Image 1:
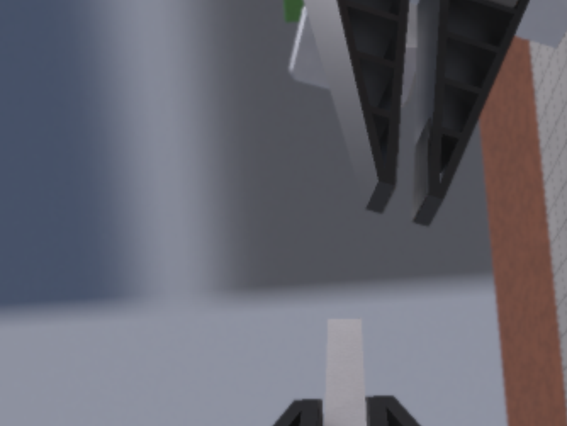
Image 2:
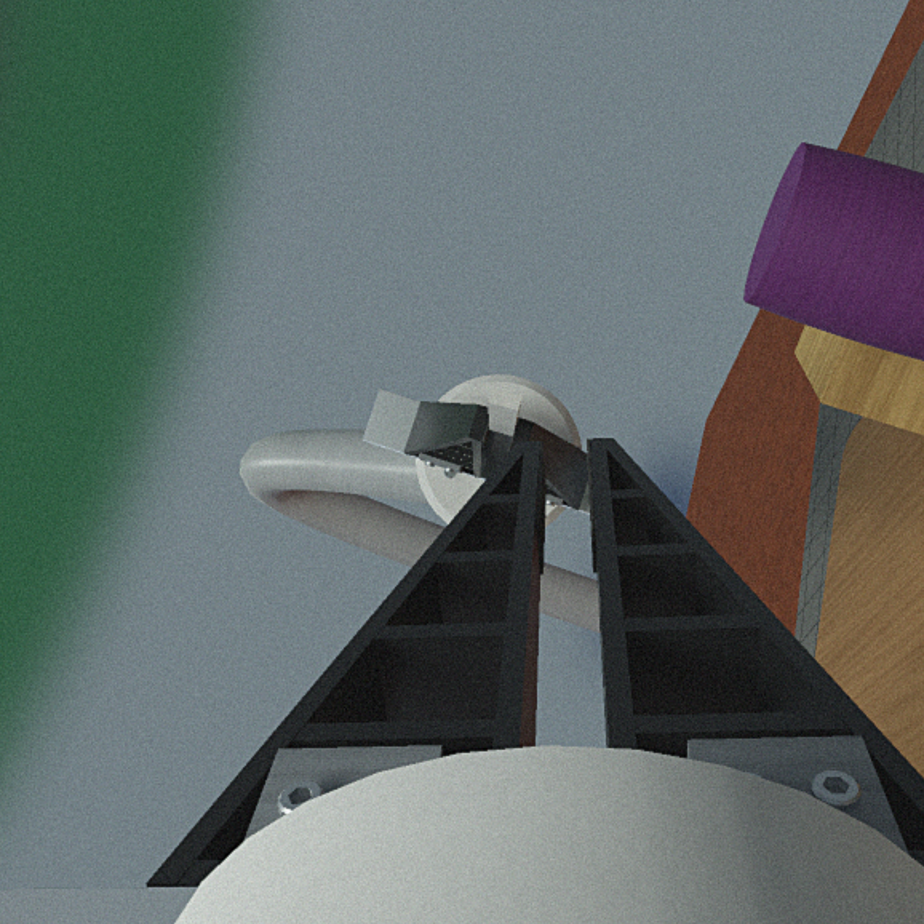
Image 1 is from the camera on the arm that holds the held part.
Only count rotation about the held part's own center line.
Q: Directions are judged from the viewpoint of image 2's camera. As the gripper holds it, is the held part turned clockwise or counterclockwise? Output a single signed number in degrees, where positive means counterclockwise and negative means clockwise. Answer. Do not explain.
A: 2

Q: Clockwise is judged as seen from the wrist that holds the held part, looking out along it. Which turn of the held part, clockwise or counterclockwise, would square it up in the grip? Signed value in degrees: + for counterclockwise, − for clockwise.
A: 2
